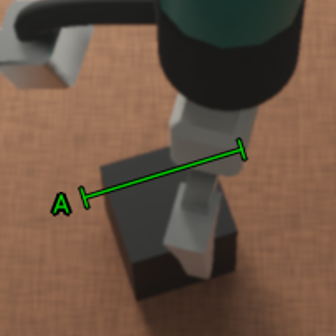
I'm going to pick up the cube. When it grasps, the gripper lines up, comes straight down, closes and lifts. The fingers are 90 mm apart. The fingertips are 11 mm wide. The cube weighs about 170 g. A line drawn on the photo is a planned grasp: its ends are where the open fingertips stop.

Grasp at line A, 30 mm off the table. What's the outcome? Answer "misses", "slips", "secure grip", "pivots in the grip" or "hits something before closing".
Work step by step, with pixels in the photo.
Open fingertips: (84, 197) and (241, 149)
Way in: clear.
The fingers overlap it by 28 mm from their tips.
Width at the pads: 57 mm
Once gripped, the pads press on it head-on.
Weight: about 170 g
Center of mass: (169, 220), 27 mm horizontally from the middle of where it's gripped
The pads can hold that.
Answer: secure grip
